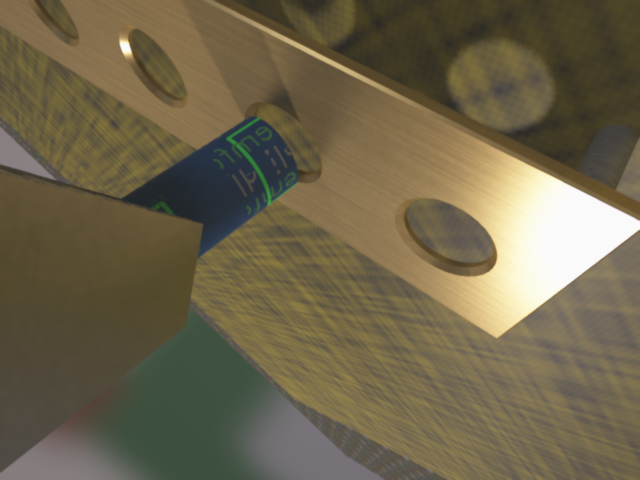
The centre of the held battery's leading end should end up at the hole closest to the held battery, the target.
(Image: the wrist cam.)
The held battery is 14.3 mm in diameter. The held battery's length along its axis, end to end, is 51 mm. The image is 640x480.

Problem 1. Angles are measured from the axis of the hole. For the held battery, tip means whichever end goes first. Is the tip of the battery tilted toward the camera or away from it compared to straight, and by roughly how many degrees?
Toward the camera, 5°
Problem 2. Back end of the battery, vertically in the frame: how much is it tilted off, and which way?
8°, up
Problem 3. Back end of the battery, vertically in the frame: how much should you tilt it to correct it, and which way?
8°, down
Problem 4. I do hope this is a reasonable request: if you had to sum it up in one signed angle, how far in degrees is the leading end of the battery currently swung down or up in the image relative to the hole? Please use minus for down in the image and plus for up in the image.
-8°
